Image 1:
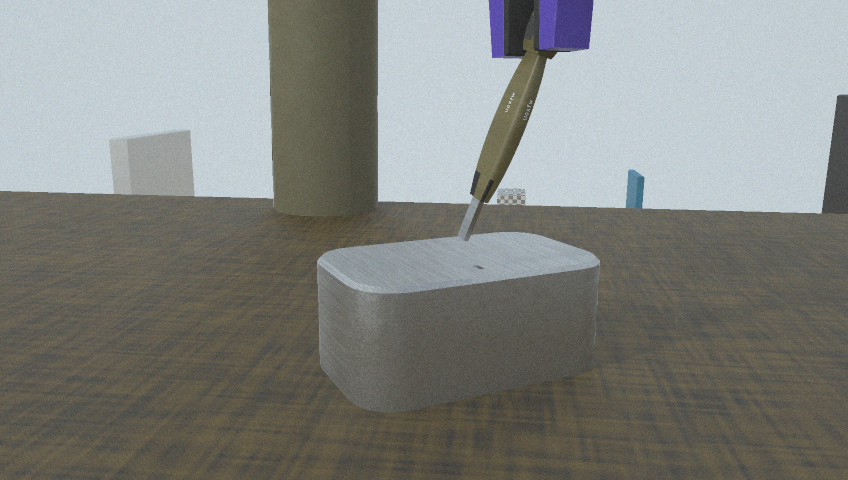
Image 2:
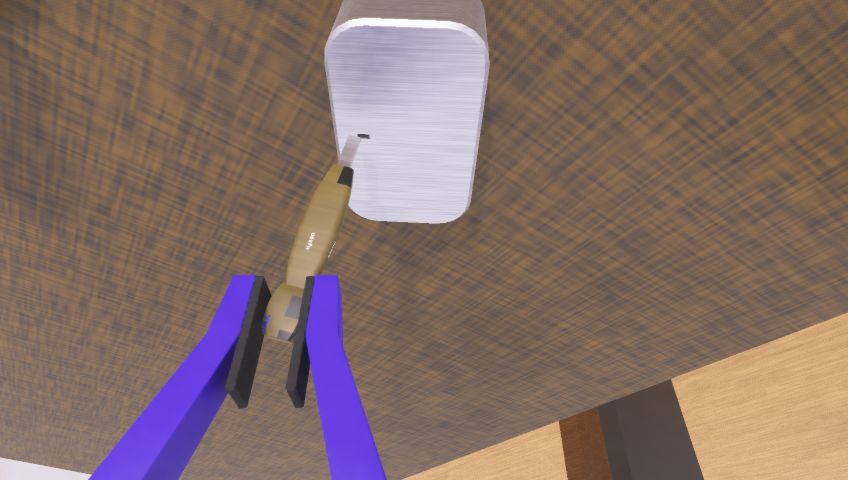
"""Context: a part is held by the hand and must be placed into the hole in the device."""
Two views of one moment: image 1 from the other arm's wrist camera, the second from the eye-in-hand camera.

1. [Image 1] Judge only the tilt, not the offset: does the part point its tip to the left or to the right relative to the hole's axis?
Left
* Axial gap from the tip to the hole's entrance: 8.6 mm
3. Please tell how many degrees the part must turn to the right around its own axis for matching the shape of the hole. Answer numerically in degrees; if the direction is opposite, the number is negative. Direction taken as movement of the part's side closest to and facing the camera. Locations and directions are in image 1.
1
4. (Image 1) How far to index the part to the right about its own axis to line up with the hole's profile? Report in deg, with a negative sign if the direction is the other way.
1
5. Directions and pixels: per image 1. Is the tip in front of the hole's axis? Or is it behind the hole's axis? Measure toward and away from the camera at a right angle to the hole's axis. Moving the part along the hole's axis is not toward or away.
In front
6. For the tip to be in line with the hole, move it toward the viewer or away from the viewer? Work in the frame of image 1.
Away
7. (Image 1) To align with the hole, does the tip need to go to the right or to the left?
Right
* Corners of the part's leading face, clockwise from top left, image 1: [457, 235], [461, 236], [468, 241], [463, 240]
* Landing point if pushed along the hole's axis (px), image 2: [358, 121]
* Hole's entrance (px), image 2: [363, 136]
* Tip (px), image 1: [462, 238]
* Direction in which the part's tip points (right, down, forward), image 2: [0.25, -0.88, 0.40]
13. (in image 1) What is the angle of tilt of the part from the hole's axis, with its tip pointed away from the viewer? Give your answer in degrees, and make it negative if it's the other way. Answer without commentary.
2
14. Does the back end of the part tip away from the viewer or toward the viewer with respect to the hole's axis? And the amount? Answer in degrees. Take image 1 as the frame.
Toward, 2 deg
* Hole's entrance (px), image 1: [478, 267]
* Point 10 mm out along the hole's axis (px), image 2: [359, 155]
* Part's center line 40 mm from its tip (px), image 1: [522, 89]
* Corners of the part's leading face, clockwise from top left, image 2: [348, 134], [360, 137], [361, 140], [349, 137]
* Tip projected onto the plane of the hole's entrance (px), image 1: [462, 270]
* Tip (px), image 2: [354, 137]
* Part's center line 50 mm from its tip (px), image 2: [295, 292]
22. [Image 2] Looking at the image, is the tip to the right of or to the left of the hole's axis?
Left
